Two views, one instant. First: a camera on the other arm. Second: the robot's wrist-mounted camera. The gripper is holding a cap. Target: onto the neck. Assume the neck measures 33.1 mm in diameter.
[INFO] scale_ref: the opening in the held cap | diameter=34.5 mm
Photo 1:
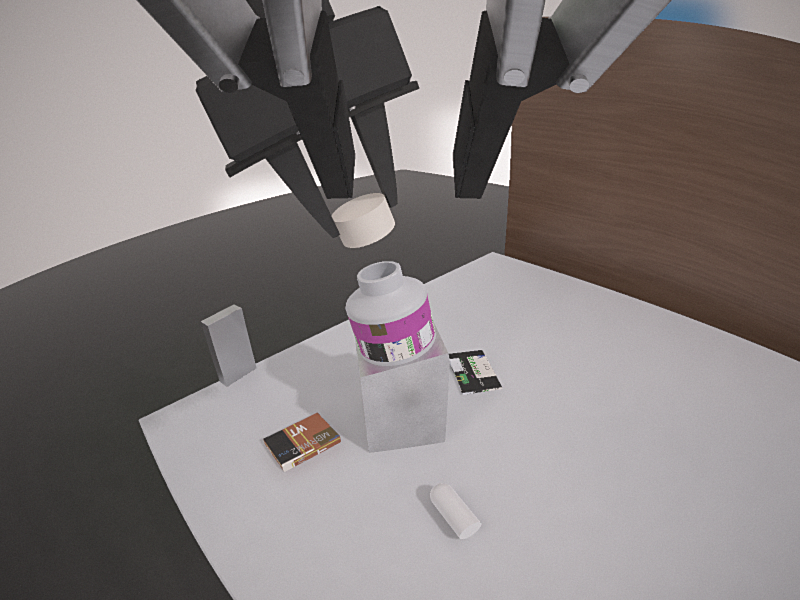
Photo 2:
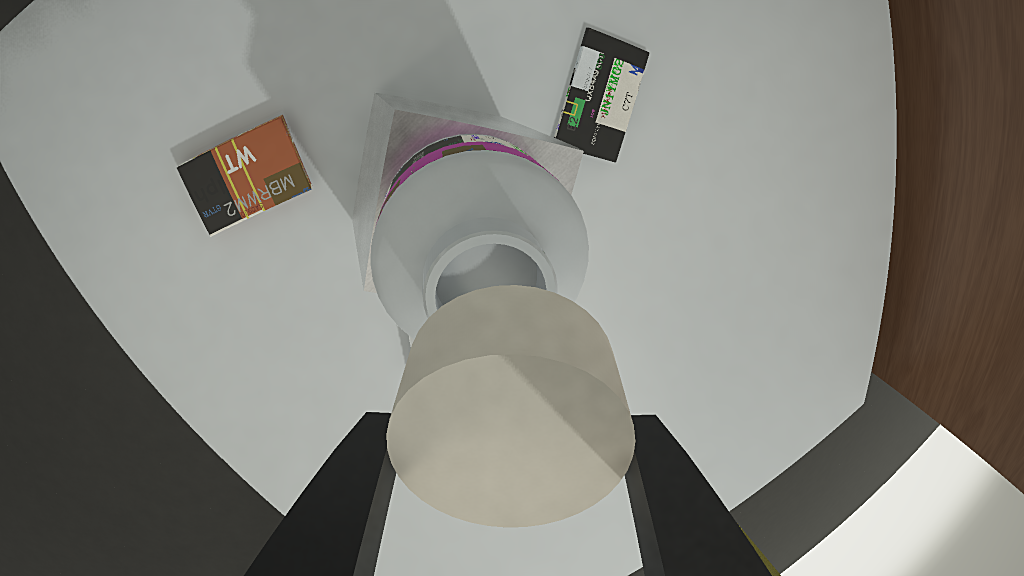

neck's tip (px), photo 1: x=378, y=271
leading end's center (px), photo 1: x=368, y=232
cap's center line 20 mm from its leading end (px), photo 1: x=357, y=207
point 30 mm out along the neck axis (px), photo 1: x=368, y=233
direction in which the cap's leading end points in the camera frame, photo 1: [0.33, 0.76, 0.56]
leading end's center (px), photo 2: x=511, y=376
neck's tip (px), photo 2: x=491, y=296
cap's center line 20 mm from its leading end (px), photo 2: x=510, y=453
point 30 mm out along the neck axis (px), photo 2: x=510, y=364
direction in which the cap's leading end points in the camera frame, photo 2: [0.00, -0.46, 0.89]
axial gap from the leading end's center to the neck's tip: 31.4 mm
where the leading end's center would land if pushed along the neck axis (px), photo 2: x=491, y=304
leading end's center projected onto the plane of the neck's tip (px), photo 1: x=379, y=271

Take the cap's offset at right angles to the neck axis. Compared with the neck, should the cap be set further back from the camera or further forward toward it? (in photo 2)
Further forward
